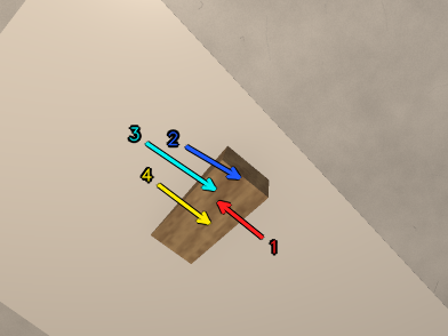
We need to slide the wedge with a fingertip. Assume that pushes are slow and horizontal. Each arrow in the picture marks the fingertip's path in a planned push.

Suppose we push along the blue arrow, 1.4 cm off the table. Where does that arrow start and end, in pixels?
From (187, 147) to (238, 177)

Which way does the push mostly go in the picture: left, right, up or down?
right

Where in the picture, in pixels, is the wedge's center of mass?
(217, 201)

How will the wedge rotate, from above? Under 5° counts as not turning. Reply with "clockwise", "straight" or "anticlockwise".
clockwise
